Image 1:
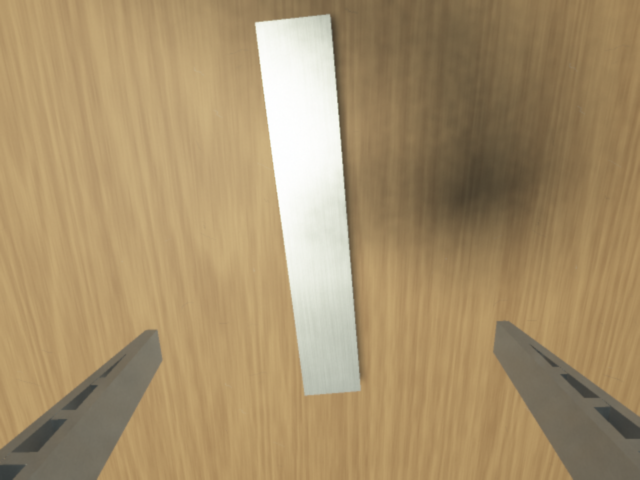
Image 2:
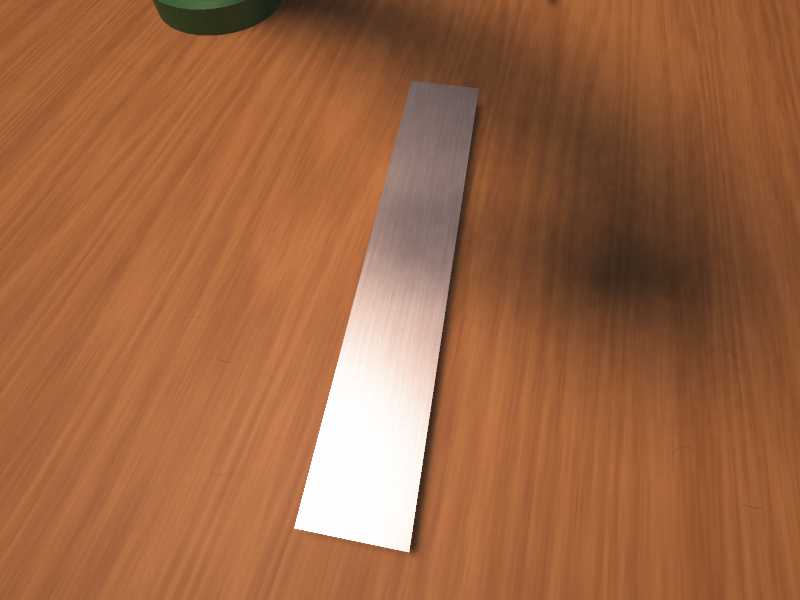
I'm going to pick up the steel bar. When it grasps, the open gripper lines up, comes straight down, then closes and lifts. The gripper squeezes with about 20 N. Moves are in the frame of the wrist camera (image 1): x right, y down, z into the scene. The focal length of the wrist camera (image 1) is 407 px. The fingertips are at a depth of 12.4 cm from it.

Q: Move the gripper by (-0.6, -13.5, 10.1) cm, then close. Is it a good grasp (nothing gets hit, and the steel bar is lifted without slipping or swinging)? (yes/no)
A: no
